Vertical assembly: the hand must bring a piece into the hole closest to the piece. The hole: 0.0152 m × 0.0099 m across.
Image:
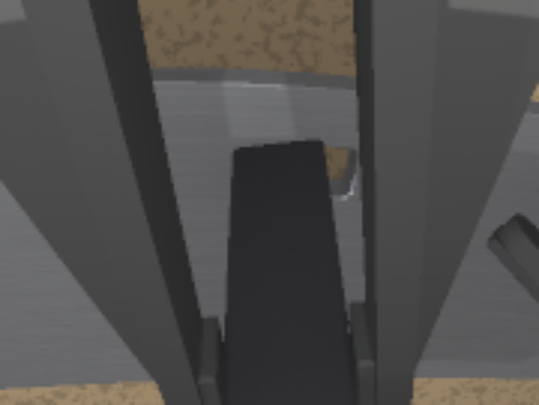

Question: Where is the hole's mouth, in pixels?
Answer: (310, 172)
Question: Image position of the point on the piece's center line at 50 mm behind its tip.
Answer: (291, 383)
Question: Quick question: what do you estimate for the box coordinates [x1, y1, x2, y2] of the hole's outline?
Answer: [262, 145, 359, 198]
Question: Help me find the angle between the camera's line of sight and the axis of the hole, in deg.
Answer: 32 degrees
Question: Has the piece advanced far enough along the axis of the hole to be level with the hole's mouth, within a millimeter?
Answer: Yes
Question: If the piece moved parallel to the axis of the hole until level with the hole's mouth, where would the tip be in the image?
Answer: (280, 165)
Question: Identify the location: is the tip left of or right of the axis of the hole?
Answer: Left
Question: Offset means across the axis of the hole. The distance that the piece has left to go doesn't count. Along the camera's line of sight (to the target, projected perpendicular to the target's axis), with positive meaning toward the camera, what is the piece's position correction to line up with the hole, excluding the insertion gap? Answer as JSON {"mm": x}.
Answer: {"mm": -2.9}
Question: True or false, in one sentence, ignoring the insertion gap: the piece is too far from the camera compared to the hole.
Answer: False, it is not too far from the camera.
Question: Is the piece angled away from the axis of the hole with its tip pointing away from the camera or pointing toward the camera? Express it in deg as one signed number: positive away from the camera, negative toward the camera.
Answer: 1
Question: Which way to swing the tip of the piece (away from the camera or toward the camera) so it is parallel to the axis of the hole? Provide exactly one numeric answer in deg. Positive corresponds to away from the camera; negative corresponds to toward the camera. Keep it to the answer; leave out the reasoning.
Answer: -1
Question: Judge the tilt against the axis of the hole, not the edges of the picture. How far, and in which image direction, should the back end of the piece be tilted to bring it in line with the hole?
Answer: 5° to the right
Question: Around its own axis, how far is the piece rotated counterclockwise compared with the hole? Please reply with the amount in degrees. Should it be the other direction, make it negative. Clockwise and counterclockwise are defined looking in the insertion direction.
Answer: 13
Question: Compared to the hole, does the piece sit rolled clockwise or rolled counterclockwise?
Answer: Counterclockwise
